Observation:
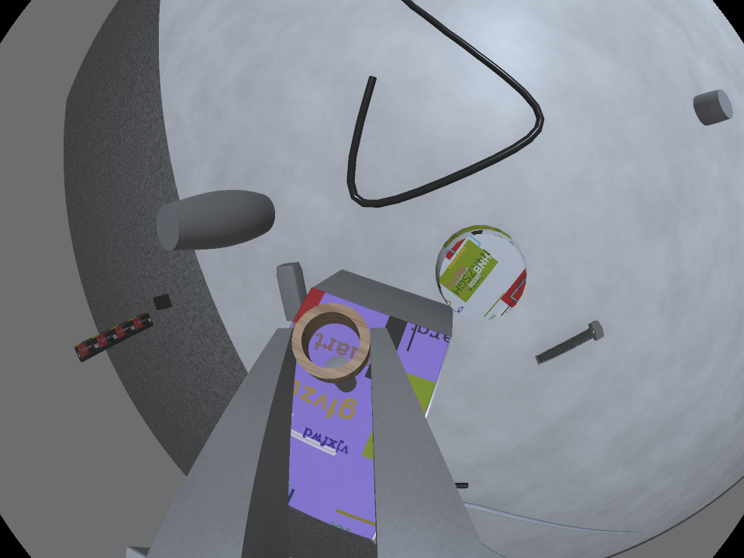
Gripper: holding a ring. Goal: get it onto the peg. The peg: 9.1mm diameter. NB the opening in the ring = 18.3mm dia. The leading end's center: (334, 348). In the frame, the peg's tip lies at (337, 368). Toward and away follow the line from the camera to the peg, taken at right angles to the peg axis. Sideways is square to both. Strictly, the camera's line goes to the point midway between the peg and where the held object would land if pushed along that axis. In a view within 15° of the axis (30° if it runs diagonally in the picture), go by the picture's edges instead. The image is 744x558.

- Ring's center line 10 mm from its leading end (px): (330, 339)

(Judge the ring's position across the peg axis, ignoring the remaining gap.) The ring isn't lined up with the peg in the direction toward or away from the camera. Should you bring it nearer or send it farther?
Nearer
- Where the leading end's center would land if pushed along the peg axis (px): (335, 350)
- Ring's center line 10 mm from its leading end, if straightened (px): (330, 339)

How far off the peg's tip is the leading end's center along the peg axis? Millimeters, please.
Hard to tell when looking along the axis: about 0 to 5 mm. A side view would settle it.
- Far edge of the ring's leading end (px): (319, 319)

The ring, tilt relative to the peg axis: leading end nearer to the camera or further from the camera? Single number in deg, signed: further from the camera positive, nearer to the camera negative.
2

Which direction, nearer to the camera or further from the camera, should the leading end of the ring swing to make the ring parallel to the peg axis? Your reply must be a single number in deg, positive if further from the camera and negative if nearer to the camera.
-2
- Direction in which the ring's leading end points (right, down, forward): [-0.01, 0.49, 0.87]
